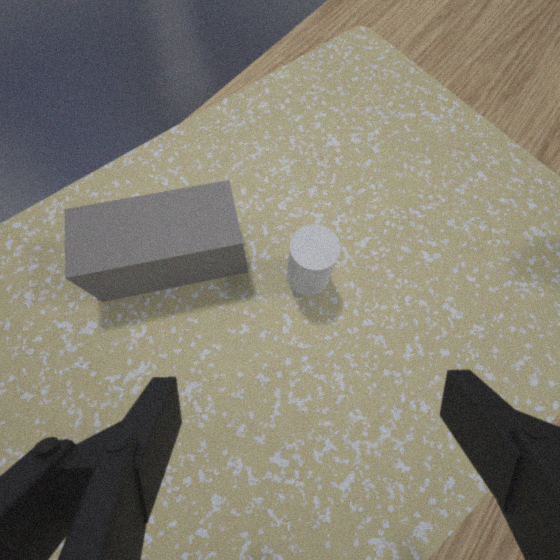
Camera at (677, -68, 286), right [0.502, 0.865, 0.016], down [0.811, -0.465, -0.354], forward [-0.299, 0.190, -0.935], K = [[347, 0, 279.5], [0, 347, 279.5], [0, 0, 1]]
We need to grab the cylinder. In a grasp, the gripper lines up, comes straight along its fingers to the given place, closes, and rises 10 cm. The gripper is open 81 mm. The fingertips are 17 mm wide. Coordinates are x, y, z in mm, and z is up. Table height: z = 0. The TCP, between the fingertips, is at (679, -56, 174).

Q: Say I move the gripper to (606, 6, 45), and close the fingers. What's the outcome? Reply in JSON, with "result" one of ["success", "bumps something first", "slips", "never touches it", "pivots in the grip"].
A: {"result": "success"}

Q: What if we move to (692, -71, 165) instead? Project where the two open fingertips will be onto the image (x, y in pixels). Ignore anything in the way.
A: (158, 466) and (418, 458)

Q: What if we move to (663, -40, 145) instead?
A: (218, 343) and (415, 338)

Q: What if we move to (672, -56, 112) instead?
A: (206, 390) and (374, 385)
